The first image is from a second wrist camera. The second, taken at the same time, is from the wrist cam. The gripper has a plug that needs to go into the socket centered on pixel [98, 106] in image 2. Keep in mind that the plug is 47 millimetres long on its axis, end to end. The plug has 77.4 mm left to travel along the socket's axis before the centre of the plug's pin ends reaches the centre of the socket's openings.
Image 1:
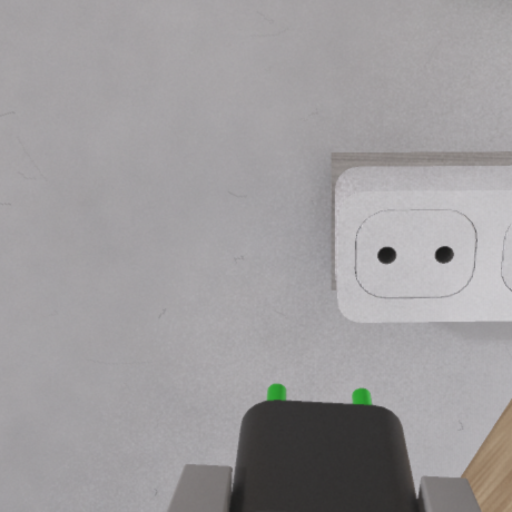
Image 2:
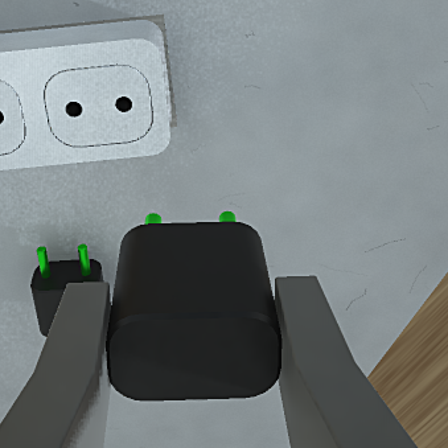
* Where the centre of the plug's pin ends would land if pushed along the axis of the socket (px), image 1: [314, 251]
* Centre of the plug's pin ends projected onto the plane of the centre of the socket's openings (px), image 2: [186, 102]
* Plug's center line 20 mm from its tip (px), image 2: [191, 268]
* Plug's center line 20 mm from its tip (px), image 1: [321, 453]
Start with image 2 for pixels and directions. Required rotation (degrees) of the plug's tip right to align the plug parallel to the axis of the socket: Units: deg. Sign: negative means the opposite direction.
0
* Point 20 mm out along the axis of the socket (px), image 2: [91, 129]
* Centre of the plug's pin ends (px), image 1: [319, 392]
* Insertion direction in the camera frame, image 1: [-0.02, -0.36, 0.93]
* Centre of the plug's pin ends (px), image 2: [190, 218]
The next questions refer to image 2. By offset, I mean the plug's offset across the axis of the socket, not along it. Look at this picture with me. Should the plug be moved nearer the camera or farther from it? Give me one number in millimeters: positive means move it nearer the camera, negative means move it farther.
-6.9 mm
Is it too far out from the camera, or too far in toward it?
Too far in toward the camera, 6.9 mm.
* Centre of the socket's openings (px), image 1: [415, 255]
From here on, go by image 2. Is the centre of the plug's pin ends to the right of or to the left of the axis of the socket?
Right
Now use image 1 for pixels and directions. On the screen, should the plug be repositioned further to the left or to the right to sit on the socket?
It should be repositioned further to the right.
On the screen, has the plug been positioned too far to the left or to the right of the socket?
It has been positioned too far to the left.
